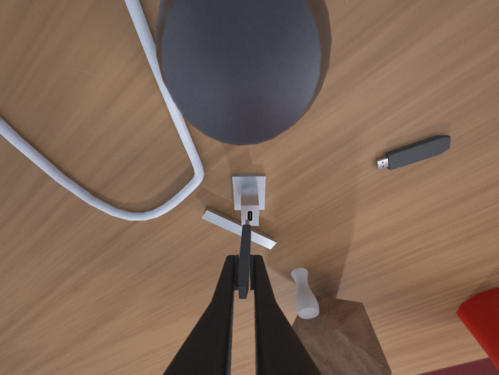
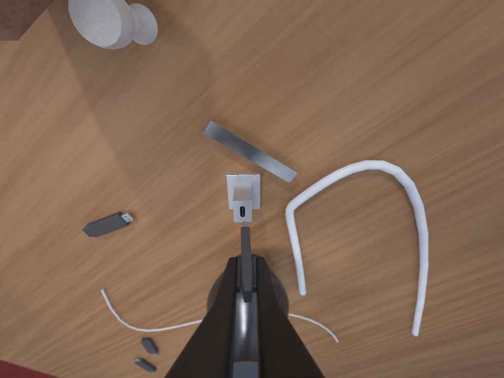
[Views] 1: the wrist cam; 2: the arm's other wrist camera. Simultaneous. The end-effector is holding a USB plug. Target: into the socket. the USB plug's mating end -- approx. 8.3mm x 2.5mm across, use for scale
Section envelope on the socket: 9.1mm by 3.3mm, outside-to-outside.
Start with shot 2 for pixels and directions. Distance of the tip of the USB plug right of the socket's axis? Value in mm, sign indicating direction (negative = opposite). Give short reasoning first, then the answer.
Leading end at [244, 226], socket at [242, 211]
Gap along the axis ≈ 10.8 mm
Pushed straight in, it lands at [245, 214]
Its miss has a component of 2.8 px right
Scale that way ≈ 1.55 px/mm
Offset = 2.8 / 1.55 = 1.8 mm
Answer: 1.8

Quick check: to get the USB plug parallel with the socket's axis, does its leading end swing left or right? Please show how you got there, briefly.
Leading end at [244, 226]
30 mm back along its center line: [246, 267]
If it were straight, that would be at [243, 267]
The difference has a component of 2.9 px right
At about 2.02 px/mm, that's 2.9 / 2.02 = 1.4 mm
Its back end leans asin(1.4 / 30) = 3° that way, so its leading end points left
Answer: Right

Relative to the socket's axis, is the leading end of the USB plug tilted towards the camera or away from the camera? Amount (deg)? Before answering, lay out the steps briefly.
Leading end at [244, 226]
30 mm back along its center line: [246, 267]
If it were straight, that would be at [243, 267]
The difference has a component of 0.4 px away from the camera
At about 1.31 px/mm, that's 0.4 / 1.31 = 0.3 mm
Its back end leans asin(0.3 / 30) = 1° that way, so its leading end points towards the camera
Answer: Towards, 1 degree

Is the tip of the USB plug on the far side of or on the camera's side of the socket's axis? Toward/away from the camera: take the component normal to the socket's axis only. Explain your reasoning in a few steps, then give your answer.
Shot 2: leading end at [244, 226], socket at [242, 211]
Shot 1: leading end at [247, 224], socket at [250, 215]
Let g be the gap along the axis, d the offset away from shot 2's camera, and s the offset to the right in shot 2
s ≈ 1.8 mm
In shot 2 it looks 8.6 mm out along the axis: 0.62 g + 0.78 d - 0.01 s = 8.6
In shot 1 it looks 5.1 mm out along the axis: 0.64 g - 0.76 d - 0.05 s = 5.1
Solving: g = 10.9 mm, d = 2.4 mm
Answer: Far side

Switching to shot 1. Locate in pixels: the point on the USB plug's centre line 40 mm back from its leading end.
[243, 282]

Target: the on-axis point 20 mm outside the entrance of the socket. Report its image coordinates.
[250, 238]

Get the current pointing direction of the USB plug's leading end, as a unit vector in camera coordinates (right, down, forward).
[0.04, -0.53, 0.85]

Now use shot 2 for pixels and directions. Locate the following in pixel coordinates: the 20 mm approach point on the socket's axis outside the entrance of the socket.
[241, 233]

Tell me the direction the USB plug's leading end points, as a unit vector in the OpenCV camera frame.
[-0.05, -0.55, 0.83]

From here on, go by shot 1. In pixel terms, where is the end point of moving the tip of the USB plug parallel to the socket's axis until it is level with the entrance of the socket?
[247, 213]
